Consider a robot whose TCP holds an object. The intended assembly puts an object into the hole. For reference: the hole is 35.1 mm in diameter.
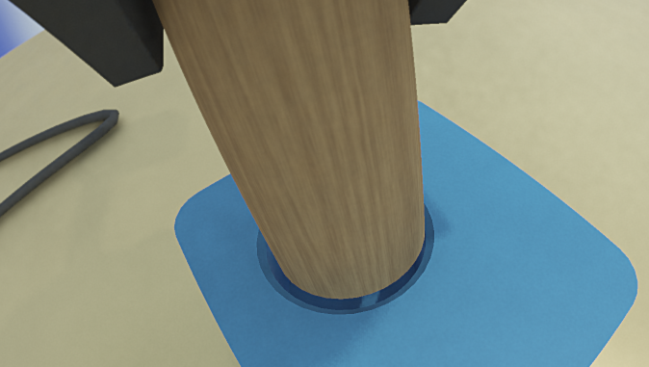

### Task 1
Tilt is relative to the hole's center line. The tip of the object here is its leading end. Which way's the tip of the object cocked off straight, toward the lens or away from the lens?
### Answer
Toward
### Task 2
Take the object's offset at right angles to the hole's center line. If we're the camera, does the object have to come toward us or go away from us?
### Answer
away from us
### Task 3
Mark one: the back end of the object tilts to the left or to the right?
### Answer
left
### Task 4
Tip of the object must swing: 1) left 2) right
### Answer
1
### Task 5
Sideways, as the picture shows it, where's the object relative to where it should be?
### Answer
Too far right
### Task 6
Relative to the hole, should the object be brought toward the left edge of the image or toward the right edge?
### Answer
It should be brought toward the left edge.
